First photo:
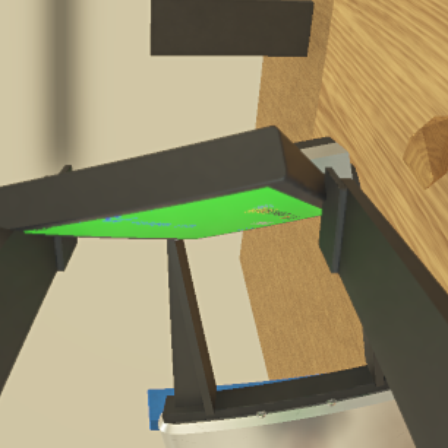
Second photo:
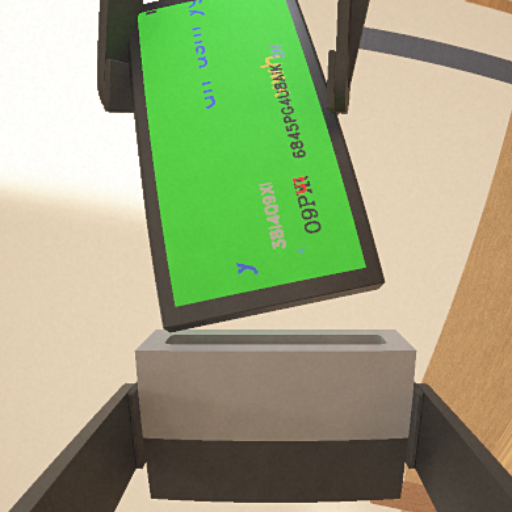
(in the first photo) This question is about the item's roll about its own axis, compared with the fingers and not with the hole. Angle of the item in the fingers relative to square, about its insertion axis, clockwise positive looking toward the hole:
-10°

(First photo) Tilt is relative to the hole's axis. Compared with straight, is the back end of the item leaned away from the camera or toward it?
Toward the camera

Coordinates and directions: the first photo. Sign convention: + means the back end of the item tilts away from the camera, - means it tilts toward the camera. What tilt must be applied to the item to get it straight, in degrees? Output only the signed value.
+21

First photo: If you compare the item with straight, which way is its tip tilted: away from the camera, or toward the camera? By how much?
Away from the camera, 21 degrees

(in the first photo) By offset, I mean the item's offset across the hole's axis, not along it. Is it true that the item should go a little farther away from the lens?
No

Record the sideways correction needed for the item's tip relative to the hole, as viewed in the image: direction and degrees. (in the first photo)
Left, 12°

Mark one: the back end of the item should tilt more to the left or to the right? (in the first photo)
right

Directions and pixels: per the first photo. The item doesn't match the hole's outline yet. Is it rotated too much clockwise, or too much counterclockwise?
It's rotated too much counterclockwise.

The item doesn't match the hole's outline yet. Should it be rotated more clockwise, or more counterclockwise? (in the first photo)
It should be rotated more clockwise.

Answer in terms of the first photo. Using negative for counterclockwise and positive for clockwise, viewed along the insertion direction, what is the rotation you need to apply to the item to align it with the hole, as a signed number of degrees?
+2°
